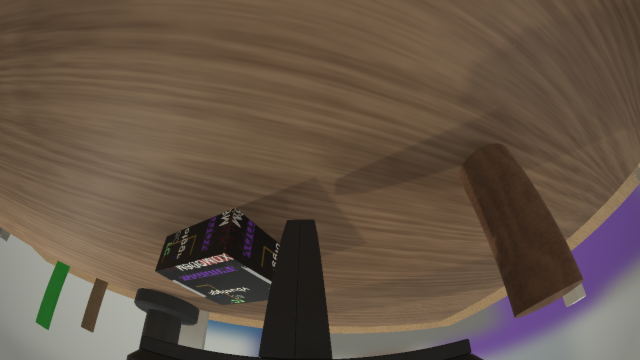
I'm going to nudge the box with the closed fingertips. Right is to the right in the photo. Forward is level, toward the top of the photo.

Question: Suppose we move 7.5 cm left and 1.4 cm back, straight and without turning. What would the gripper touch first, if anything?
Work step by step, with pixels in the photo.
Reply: Path of the gripper's tip: (301, 224) to (171, 235)
Height above the table: 1.3 cm to 1.3 cm
After 2.5 cm, a finger hits the box at (235, 260).
Answer: The box
